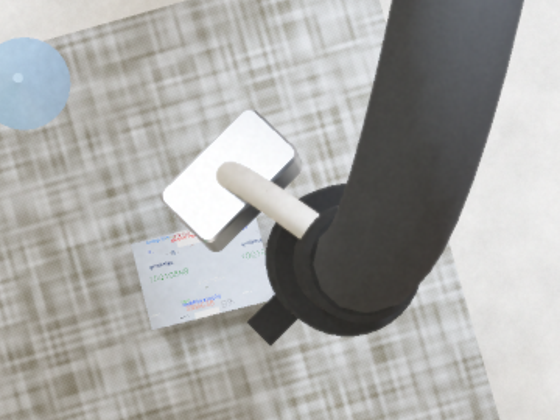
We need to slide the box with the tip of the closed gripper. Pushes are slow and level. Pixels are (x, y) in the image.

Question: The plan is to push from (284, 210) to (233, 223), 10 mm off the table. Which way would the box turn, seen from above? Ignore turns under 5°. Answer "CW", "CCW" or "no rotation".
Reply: CCW
